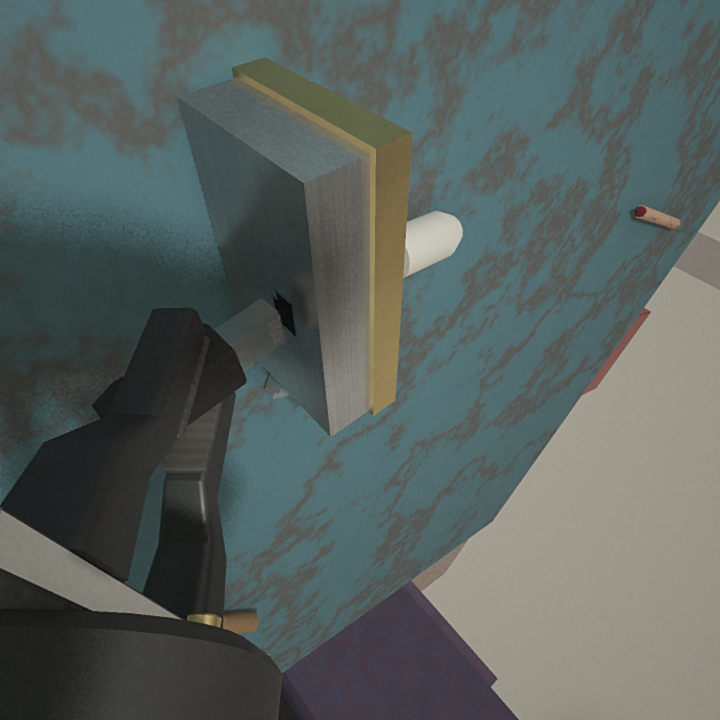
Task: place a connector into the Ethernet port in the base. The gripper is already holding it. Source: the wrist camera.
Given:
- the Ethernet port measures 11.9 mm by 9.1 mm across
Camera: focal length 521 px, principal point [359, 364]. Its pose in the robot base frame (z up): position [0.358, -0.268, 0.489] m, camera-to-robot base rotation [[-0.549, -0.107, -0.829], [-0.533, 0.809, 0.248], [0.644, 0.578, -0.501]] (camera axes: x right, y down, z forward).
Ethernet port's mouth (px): [286, 314]
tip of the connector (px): [275, 319]
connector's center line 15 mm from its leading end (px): [227, 352]
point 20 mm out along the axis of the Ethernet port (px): [220, 351]
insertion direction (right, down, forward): [0.76, -0.50, 0.41]
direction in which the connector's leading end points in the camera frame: [0.73, -0.58, 0.37]
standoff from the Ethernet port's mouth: 4.0 mm
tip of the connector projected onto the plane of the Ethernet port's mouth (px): [287, 312]
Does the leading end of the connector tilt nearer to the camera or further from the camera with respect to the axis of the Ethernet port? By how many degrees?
1° nearer
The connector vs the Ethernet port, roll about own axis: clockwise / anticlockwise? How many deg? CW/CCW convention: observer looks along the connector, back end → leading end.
0°
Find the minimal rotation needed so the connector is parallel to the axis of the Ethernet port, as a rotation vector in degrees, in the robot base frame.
[-2, 2, -5]
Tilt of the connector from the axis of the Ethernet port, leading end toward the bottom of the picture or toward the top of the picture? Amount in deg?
5° up
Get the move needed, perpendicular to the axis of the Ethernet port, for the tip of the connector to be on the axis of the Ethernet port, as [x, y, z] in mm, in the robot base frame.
[-1.1, 1.1, -0.9]
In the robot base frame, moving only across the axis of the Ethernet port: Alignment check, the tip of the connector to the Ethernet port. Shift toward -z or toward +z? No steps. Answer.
-z
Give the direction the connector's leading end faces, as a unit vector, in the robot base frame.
[-0.65, -0.76, -0.05]
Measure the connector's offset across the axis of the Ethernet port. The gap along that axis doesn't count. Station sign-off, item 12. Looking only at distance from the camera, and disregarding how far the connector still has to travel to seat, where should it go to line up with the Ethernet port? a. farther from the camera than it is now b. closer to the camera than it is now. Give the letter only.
a
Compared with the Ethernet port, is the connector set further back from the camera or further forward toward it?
Further forward
